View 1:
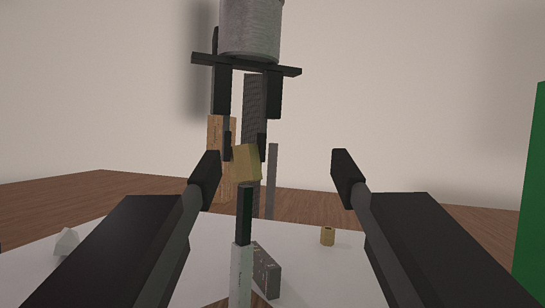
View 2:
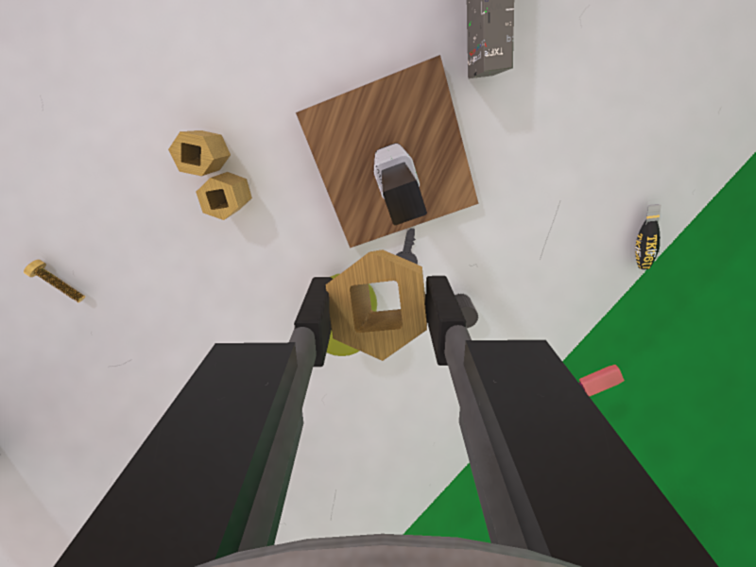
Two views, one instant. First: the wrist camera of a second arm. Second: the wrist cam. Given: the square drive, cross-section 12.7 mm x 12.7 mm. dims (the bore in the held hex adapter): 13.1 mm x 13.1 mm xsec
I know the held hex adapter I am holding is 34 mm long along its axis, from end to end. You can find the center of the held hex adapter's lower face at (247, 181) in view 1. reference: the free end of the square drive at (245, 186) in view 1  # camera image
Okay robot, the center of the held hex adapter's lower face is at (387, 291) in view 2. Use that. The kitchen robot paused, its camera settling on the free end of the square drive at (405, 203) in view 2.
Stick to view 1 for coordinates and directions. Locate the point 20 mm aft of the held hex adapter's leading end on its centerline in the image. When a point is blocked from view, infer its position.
(244, 160)

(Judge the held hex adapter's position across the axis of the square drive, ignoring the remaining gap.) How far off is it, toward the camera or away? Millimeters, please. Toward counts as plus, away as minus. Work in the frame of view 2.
-28 mm

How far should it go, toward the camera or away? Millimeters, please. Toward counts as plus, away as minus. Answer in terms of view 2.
+28 mm

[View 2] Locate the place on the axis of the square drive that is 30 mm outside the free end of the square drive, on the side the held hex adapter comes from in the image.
(411, 224)

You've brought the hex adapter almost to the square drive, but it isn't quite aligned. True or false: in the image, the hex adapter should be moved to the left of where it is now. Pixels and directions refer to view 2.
False

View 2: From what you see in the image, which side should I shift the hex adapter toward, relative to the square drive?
The right

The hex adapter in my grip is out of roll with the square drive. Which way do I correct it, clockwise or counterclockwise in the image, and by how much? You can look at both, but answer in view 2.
Counterclockwise, by 12°.

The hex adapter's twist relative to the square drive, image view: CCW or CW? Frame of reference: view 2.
CW

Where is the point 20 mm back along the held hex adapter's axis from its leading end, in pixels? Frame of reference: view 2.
(381, 299)

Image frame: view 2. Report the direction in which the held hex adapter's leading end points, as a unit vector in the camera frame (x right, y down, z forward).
[0.12, -0.10, 0.99]

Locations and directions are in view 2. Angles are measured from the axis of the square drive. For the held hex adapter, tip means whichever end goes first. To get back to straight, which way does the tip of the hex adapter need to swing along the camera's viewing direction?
Toward the camera

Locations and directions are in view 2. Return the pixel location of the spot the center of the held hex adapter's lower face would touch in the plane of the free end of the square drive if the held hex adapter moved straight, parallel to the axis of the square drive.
(387, 280)

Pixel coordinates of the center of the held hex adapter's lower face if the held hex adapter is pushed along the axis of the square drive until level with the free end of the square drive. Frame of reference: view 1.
(246, 192)

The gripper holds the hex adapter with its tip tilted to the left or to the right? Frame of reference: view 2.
The tip is tilted to the right.

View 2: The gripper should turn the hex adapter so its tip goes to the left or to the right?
So the tip goes to the left.

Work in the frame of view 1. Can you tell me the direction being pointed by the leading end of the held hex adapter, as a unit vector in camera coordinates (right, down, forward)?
[0.15, 0.98, -0.15]

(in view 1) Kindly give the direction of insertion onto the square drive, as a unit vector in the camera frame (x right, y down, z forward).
[-0.06, 0.99, 0.08]
